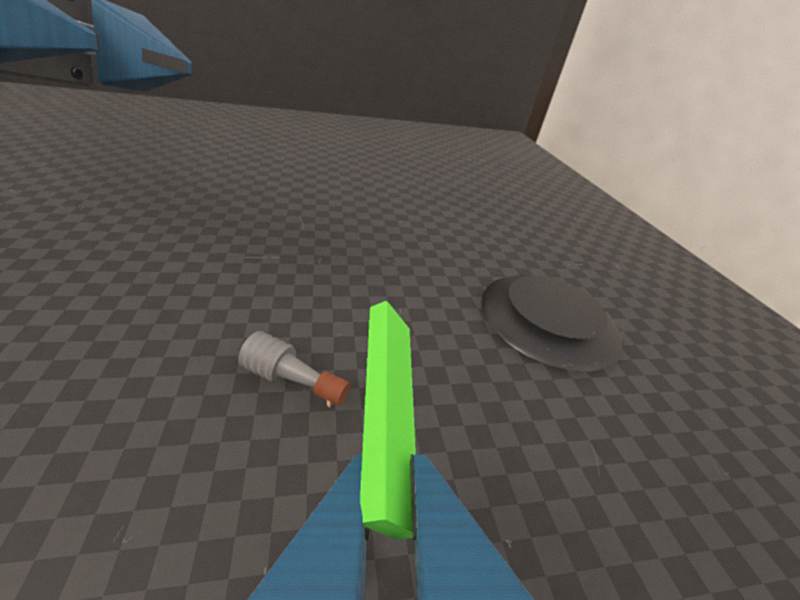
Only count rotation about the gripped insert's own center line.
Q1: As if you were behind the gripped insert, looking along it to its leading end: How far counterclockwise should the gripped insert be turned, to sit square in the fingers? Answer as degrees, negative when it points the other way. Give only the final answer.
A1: -29
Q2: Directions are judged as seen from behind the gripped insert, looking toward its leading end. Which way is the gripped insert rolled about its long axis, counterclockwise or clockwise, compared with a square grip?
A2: counterclockwise
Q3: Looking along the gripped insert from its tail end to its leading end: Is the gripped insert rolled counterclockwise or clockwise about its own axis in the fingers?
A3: counterclockwise
